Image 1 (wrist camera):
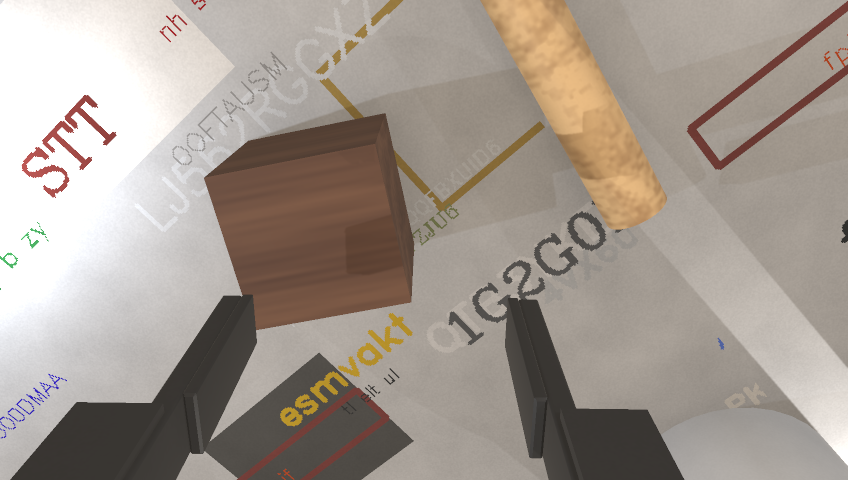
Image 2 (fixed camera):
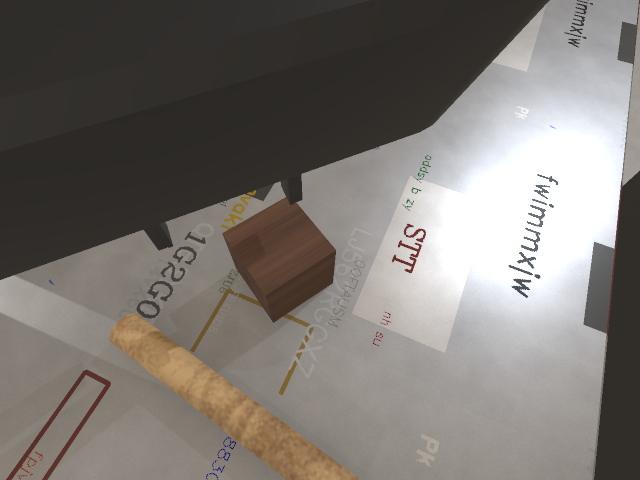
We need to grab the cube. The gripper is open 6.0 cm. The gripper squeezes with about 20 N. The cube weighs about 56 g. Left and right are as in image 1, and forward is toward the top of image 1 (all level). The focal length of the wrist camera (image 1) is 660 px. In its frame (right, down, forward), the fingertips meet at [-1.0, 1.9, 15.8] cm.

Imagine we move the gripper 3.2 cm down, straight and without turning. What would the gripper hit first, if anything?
The cube

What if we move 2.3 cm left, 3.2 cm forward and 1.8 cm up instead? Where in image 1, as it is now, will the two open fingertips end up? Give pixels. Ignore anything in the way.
[99, 212] and [404, 216]

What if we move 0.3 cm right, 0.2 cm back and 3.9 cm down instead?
[298, 262] and [501, 265]
